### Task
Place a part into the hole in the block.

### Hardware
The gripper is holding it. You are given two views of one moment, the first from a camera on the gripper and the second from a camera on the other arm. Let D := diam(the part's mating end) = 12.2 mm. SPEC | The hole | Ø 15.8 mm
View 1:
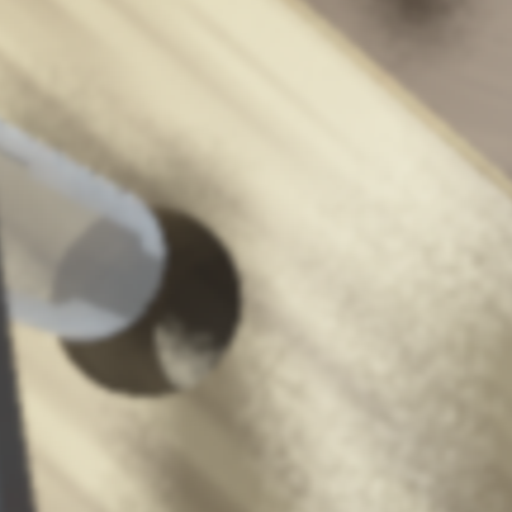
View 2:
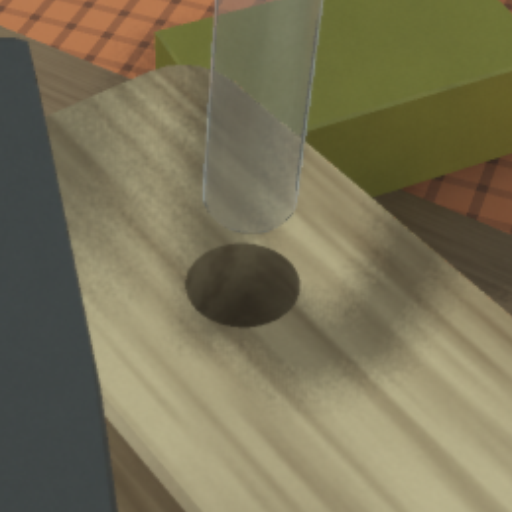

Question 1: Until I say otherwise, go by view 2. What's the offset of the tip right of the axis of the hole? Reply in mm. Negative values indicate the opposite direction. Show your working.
Tip at (249, 202), hole at (242, 284)
Gap along the axis ≈ 17.3 mm
Pushed straight in, it lands at (246, 295)
Its miss has a component of 4.2 px right
Scale that way ≈ 7.31 px/mm
Offset = 4.2 / 7.31 = 0.6 mm
Final answer: 0.6
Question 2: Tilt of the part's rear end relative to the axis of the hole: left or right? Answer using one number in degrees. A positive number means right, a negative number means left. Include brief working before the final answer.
Tip at (249, 202)
30 mm back along its center line: (267, 20)
If it were straight, that would be at (254, 11)
The difference has a component of 12.8 px right
At about 8.73 px/mm, that's 12.8 / 8.73 = 1.5 mm
Its rear end leans asin(1.5 / 30) = 3° that way, so its tip points left
Final answer: 3
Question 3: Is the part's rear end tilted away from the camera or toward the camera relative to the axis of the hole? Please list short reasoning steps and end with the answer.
If it were straight, the part would be seen about 47° from end-on
It's seen about 44° from end-on
Its rear end leans 47 - 44 = 3° toward the camera, so its tip points away from the camera
Final answer: Toward
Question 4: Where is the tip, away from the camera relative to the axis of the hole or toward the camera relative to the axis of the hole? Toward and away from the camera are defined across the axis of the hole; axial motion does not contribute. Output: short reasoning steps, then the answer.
View 2: tip at (249, 202), hole at (242, 284)
View 1: tip at (87, 261), hole at (146, 301)
Let g be the gap along the axis, d the offset away from view 2's camera, and s the offset to the right in view 2
s ≈ 0.6 mm
In view 2 it looks 10.5 mm out along the axis: 0.69 g + 0.73 d = 10.5
In view 1 it looks -1.5 mm across the axis (down is positive): 0.87 d + 0.5 s = -1.5
Solving: g = 17.4 mm, d = -2.1 mm
Final answer: Toward
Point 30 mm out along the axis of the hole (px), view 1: (60, 272)
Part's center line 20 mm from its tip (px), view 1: (5, 224)
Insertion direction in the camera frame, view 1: [0.00, 0.12, 0.99]
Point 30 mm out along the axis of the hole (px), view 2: (246, 116)
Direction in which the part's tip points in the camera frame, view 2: [-0.07, 0.73, 0.68]
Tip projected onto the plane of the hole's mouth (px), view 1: (135, 278)
